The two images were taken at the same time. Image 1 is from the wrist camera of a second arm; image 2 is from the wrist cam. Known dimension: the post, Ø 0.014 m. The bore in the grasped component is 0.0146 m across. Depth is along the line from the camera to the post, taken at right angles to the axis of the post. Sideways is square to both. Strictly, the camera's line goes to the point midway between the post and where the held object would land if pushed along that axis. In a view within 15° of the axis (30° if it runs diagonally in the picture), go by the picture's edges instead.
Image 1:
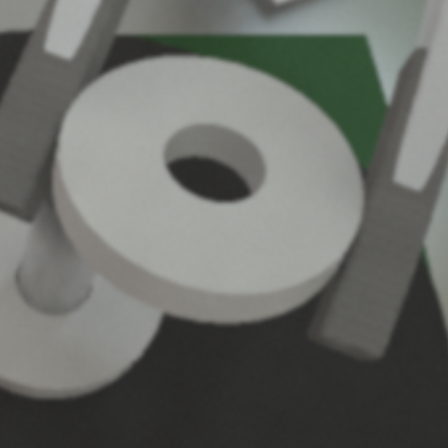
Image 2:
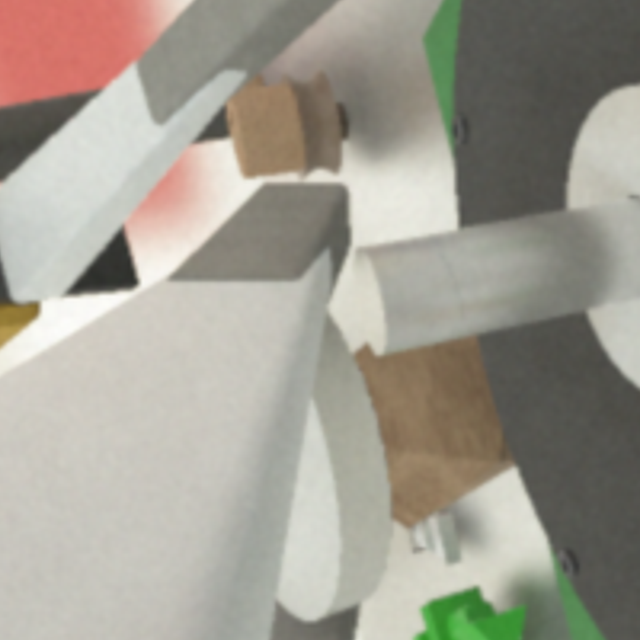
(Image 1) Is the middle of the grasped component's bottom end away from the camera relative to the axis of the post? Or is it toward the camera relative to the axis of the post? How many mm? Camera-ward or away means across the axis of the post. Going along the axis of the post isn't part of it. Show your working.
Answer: Image 1: leading end at [203, 194], post at [84, 181]
Image 2: leading end at [309, 439], post at [368, 301]
Let g be the gap along the axis, d the offset away from image 1's camera, and s the offset to the right in image 1
s ≈ 17.0 mm
In image 1 it looks 2.9 mm out along the axis: 0.49 g + 0.87 d - 0.11 s = 2.9
In image 2 it looks 11.1 mm out along the axis: 0.97 g - 0.21 d + 0.07 s = 11.1
Solving: g = 10.2 mm, d = -0.2 mm
Final answer: 0.2 mm toward

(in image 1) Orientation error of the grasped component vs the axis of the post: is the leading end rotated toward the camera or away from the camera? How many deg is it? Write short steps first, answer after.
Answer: If it were straight, the grasped component would be seen about 31° from end-on
It's seen about 44° from end-on
Its tail end leans 44 - 31 = 13° away from the camera, so its leading end points toward the camera
Final answer: 13 degrees toward
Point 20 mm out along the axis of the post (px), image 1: [104, 111]
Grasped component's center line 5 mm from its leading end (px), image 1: [212, 170]
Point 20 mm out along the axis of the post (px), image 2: [208, 333]
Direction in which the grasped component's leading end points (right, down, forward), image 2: [0.83, -0.20, 0.51]
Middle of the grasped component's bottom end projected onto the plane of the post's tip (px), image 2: [383, 421]
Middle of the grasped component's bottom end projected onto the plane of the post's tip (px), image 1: [187, 225]
